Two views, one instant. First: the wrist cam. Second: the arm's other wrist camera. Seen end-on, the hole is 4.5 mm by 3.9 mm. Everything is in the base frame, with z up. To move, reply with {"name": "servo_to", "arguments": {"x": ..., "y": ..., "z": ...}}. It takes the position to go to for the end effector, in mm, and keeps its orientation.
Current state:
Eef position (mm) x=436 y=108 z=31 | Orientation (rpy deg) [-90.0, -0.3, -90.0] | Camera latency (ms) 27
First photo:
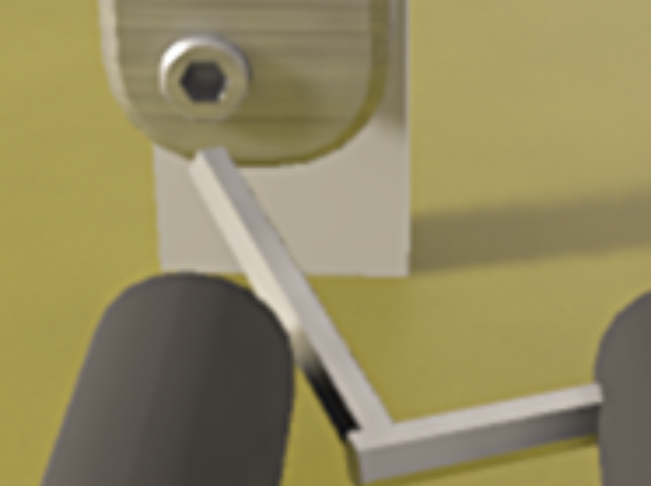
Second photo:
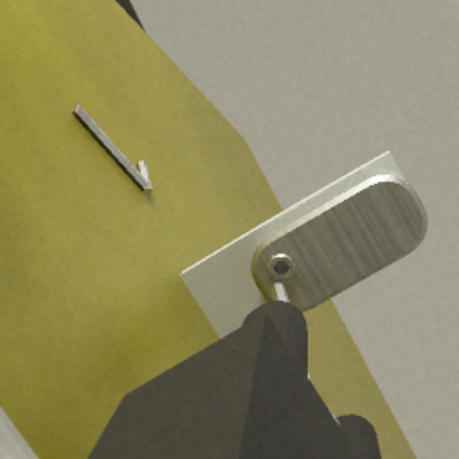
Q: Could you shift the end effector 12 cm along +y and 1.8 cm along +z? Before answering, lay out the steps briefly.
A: Now at x=436 y=108 z=31
Move by x=0 y=120 z=18
x: 436 + 0 = 436
y: 108 + 120 = 228
z: 31 + 18 = 49
Answer: {"name": "servo_to", "arguments": {"x": 436, "y": 228, "z": 49}}
